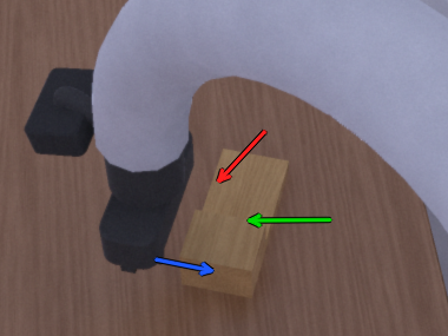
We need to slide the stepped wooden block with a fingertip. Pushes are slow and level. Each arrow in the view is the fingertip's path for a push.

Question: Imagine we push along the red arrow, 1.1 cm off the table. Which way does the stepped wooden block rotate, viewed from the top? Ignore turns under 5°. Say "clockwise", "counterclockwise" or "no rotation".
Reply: counterclockwise
